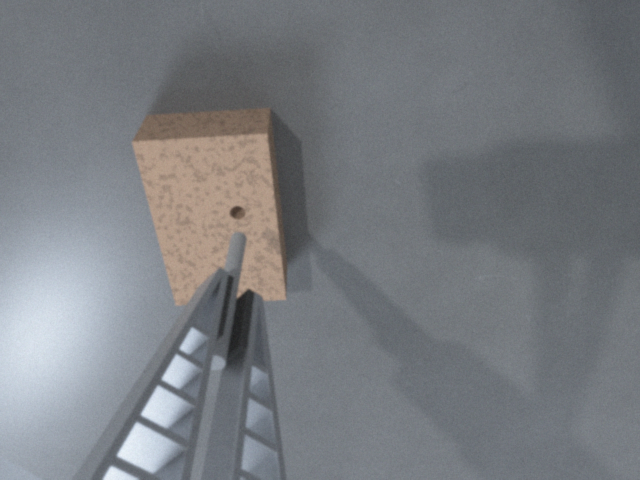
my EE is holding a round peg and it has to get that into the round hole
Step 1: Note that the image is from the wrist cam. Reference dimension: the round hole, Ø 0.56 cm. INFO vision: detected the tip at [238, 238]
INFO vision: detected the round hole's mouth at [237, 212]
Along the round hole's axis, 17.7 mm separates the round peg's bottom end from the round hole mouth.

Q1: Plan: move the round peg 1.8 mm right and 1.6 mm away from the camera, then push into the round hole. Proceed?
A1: No. That move goes the wrong way. Shift the round peg 1.8 mm left and 1.6 mm away from the camera. Then slide it straight in.
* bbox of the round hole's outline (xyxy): [230, 206, 245, 219]
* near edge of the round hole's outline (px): [238, 206]
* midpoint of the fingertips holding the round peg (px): [230, 291]
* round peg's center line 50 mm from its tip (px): [218, 345]
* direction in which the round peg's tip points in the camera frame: [0.00, -0.57, 0.82]
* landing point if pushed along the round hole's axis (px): [243, 210]
